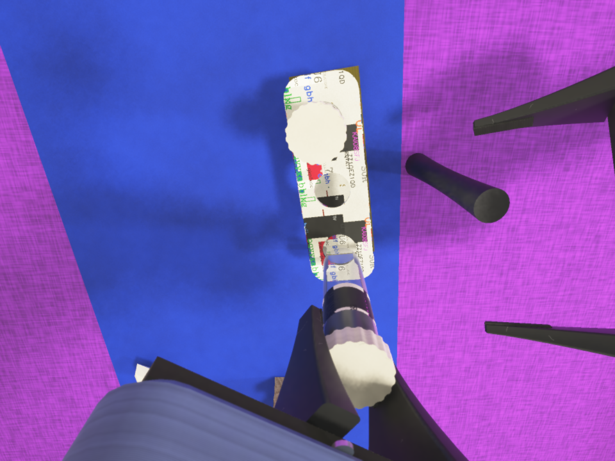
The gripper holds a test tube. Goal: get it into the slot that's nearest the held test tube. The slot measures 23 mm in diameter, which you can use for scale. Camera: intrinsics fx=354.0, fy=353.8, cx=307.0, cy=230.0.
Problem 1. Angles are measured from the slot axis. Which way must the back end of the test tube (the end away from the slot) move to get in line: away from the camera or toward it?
Away from the camera
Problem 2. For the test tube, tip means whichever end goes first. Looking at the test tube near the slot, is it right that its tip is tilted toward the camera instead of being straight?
No
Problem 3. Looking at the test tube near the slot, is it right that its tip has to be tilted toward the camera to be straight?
Yes
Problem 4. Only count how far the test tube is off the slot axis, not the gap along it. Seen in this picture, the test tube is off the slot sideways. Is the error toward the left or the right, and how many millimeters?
Toward the right, 1.7 mm
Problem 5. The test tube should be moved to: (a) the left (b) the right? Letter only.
a
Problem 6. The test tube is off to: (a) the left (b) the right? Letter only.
b
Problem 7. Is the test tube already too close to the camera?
Yes
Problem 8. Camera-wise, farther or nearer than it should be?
Nearer
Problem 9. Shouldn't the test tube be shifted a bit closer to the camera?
No
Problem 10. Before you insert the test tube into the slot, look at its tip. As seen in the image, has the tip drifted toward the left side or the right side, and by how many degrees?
The left side, 3.3 degrees
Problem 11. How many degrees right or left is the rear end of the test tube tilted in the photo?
3.3° right.
